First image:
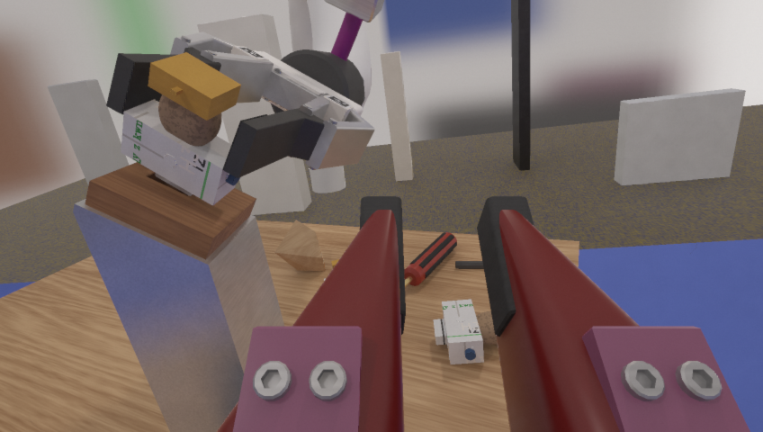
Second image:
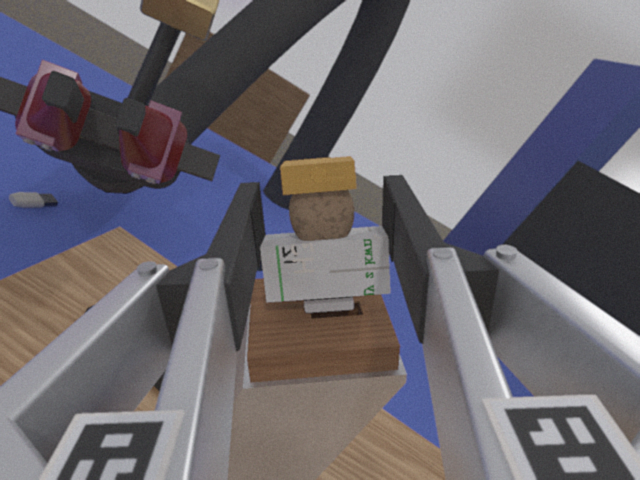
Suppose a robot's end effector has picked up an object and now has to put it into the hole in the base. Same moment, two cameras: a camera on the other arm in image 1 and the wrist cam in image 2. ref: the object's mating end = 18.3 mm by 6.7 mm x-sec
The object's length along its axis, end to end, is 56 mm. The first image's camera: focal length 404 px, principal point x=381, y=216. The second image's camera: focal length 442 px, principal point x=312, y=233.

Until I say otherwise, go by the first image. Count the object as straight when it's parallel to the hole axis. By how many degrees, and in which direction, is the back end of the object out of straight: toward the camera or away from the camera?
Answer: 14°, toward the camera
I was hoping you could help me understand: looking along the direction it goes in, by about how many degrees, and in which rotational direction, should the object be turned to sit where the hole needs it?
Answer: 5° counterclockwise
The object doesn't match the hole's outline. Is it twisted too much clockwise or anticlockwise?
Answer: clockwise
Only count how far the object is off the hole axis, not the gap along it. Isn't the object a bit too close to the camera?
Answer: Yes
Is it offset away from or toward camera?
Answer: Toward
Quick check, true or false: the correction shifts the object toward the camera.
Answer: False
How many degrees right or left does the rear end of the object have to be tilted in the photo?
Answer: 4° right.
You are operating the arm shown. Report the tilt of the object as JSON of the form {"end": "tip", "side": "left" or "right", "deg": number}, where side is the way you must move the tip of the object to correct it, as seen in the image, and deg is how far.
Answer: {"end": "tip", "side": "left", "deg": 4}
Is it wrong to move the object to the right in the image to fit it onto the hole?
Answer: Yes
